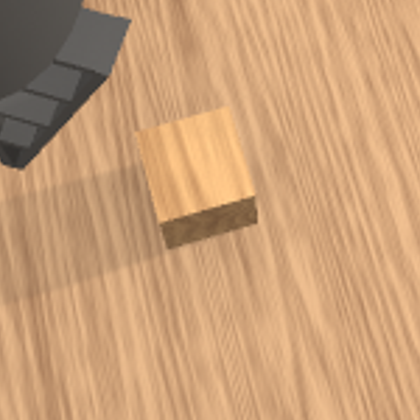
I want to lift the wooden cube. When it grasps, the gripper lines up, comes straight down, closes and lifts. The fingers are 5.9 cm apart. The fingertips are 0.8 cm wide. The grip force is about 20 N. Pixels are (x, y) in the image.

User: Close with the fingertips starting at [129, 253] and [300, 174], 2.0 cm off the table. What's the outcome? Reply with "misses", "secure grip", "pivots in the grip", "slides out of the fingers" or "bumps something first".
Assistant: secure grip
